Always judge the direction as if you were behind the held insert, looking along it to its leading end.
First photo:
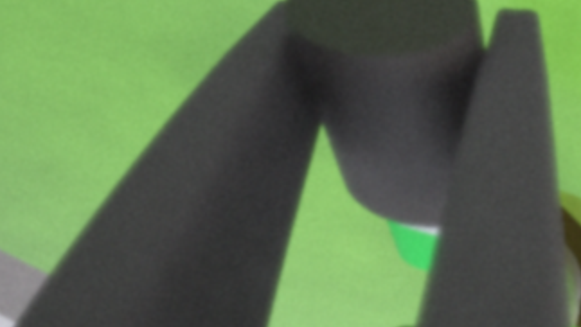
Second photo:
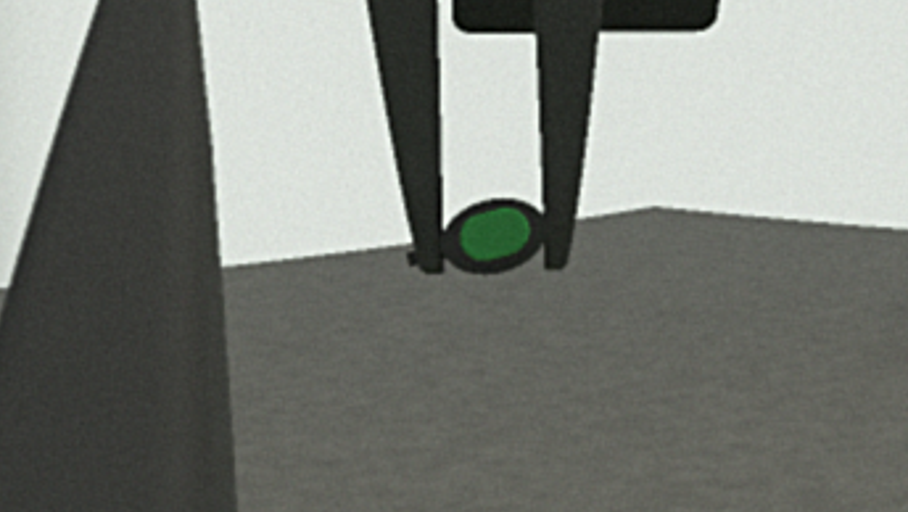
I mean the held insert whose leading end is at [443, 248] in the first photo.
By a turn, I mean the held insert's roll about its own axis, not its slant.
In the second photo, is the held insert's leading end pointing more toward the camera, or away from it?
Toward

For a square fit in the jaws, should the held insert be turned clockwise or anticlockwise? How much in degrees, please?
Anticlockwise, 13 deg
